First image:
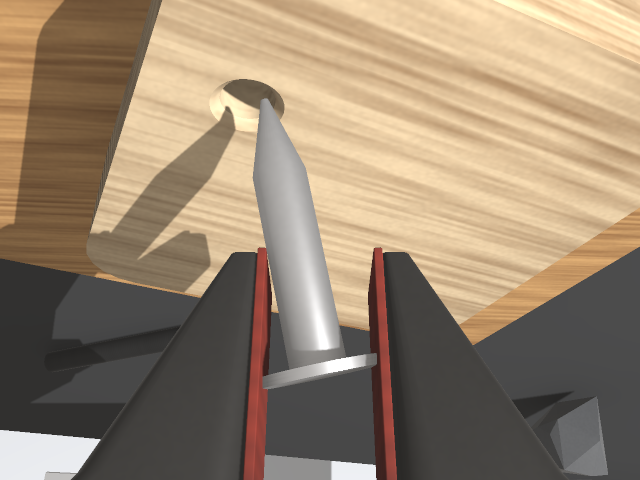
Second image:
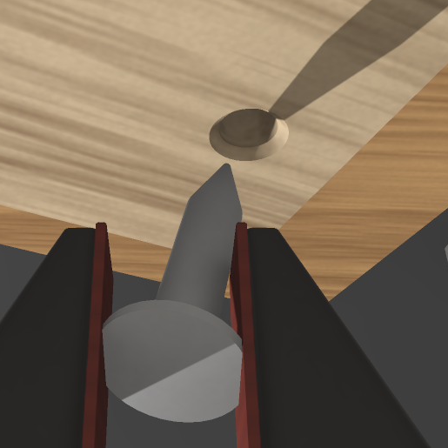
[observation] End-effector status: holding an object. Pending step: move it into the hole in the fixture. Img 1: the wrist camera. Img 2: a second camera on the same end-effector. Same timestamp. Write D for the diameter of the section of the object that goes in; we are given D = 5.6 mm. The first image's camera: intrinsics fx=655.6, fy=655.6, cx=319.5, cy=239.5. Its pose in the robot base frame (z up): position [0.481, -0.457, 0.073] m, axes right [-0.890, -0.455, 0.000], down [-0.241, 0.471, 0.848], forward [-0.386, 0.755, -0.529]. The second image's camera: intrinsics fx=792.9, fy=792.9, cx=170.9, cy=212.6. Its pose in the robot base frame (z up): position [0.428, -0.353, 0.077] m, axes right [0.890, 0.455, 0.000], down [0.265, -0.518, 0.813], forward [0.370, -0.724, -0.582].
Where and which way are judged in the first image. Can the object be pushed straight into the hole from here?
Not yet. Swing the object's rear end 14° left and 17° toward the camera, pivoting on its leading end. Shift the object 1.8 mm left and 3.1 mm away from the camera. Then slide it straight in.
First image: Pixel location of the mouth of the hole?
(247, 106)
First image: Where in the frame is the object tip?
(264, 100)
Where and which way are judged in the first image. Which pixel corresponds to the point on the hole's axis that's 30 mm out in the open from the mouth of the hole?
(226, 362)
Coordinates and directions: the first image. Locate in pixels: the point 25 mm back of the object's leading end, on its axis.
(311, 333)
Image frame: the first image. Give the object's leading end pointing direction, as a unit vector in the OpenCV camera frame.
[-0.20, -0.95, 0.23]
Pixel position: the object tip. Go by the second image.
(226, 166)
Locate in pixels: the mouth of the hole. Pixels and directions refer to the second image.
(248, 135)
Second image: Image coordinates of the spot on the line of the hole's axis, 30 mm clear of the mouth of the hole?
(269, 411)
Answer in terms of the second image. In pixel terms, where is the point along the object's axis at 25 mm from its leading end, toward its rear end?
(181, 330)
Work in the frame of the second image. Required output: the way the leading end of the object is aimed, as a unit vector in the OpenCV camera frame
[0.20, -0.58, 0.79]
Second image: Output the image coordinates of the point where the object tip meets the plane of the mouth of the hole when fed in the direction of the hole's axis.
(226, 153)
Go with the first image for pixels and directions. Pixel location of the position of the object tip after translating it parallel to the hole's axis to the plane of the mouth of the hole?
(265, 88)
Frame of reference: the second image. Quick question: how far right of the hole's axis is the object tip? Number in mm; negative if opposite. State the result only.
-2.5
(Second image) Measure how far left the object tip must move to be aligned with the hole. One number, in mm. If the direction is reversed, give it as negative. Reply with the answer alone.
-2.5
